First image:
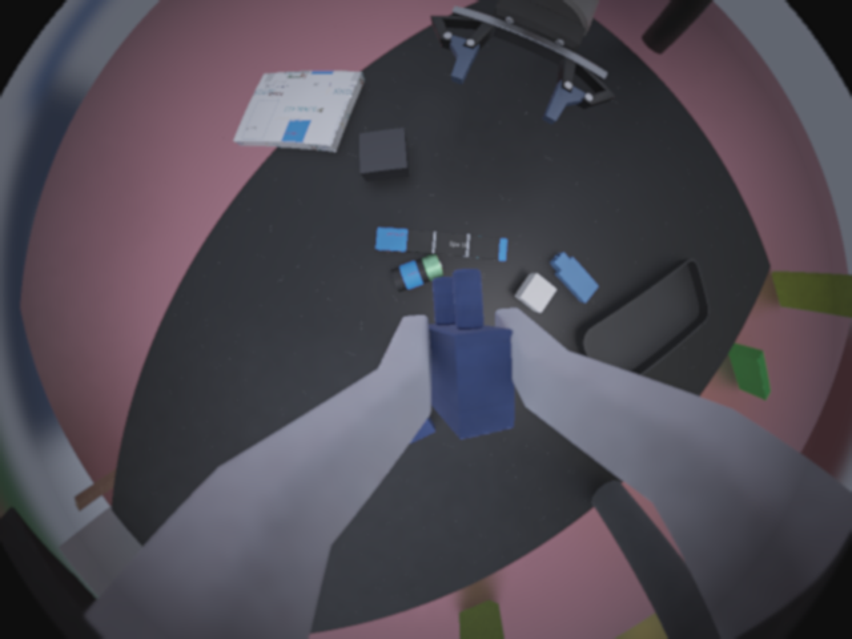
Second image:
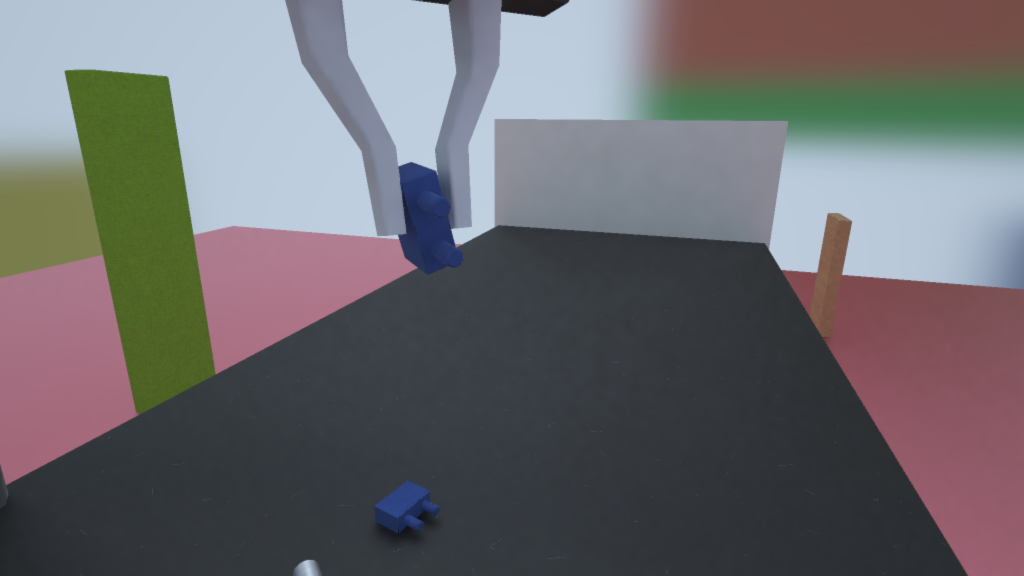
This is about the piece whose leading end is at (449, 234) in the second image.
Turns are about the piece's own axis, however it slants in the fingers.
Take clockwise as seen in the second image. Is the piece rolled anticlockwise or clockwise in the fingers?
Anticlockwise
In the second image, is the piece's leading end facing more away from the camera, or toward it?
Toward
